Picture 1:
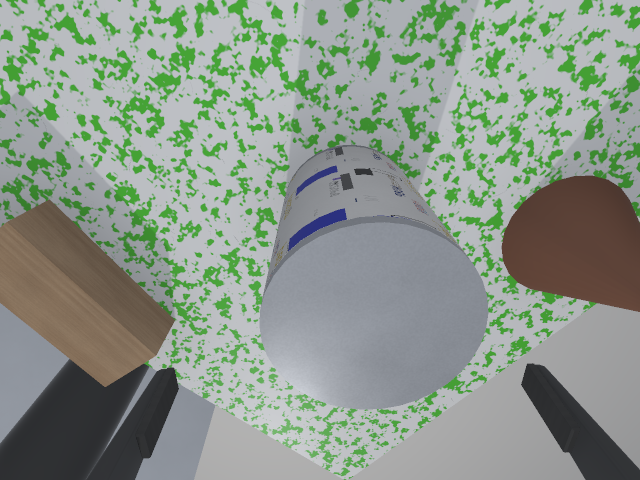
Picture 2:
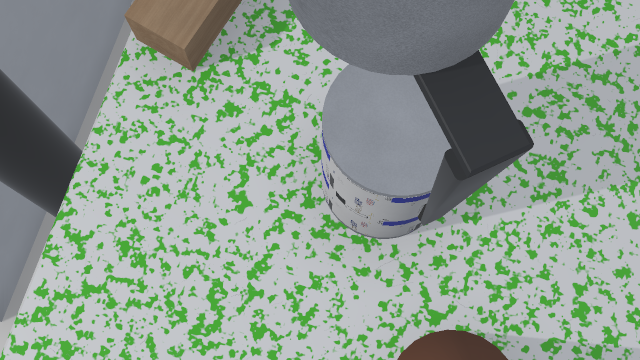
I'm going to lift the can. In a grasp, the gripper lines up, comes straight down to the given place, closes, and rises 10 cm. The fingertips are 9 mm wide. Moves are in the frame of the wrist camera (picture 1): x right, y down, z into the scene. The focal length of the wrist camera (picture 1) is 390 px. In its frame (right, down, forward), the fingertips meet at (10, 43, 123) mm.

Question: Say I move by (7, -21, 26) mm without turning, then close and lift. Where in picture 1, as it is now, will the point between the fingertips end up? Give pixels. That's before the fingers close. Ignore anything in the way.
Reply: (364, 296)

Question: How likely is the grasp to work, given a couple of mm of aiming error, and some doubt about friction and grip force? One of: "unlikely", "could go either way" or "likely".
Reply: likely

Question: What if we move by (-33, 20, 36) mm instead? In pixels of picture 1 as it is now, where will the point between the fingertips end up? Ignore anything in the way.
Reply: (262, 394)

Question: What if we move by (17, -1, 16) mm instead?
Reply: (395, 357)

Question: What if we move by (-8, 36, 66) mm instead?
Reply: (323, 402)

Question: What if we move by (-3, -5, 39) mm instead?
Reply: (335, 331)

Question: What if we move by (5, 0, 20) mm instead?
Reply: (360, 356)
